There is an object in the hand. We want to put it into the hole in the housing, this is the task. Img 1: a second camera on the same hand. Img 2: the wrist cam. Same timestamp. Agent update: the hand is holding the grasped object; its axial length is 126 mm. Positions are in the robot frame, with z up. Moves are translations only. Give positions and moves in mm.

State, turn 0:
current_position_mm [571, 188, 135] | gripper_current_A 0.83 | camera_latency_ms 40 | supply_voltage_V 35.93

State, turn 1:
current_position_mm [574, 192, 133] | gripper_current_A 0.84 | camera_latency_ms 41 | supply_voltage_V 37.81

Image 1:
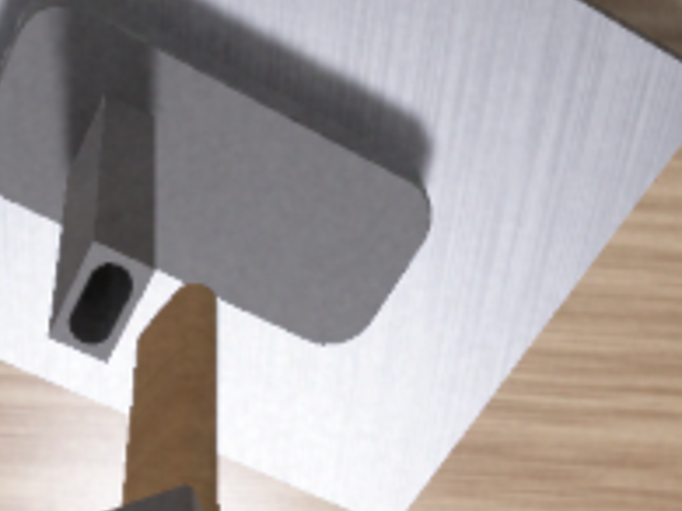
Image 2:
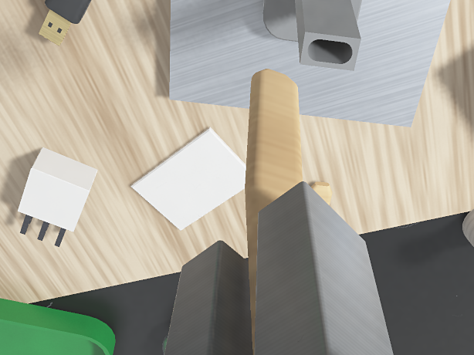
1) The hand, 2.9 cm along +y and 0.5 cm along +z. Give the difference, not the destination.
[0, 29, 5]

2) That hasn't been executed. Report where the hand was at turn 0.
[571, 188, 135]

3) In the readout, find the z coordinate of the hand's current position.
133
